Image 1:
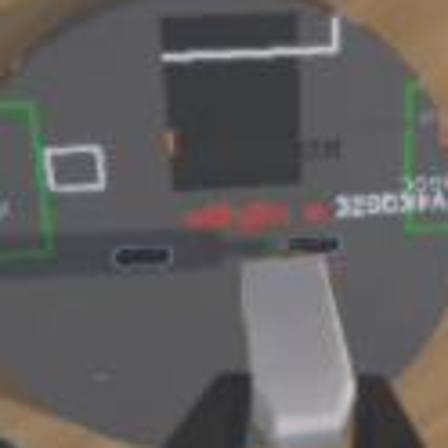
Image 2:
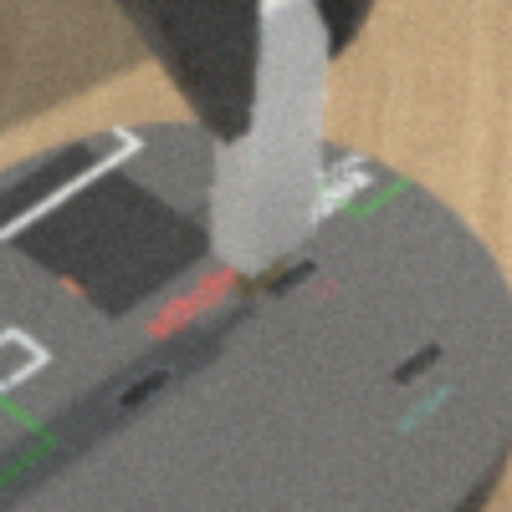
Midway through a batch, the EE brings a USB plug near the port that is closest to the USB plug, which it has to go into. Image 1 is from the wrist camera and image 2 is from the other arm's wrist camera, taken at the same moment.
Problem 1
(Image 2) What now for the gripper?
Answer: Shift the USB plug 4.1 mm right and 4.3 mm farther from the camera. Then slide it straight in.
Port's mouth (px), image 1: [313, 245]
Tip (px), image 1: [278, 256]
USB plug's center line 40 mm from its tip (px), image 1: [304, 404]
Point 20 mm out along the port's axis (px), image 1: [328, 307]
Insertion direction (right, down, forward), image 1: [-0.14, -0.41, 0.90]
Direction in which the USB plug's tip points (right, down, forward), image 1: [-0.14, -0.41, 0.90]
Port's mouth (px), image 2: [293, 278]
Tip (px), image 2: [261, 281]
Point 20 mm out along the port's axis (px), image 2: [300, 166]
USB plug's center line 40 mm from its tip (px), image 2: [273, 41]
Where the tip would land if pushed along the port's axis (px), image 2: [260, 300]
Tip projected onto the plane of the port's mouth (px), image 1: [276, 246]
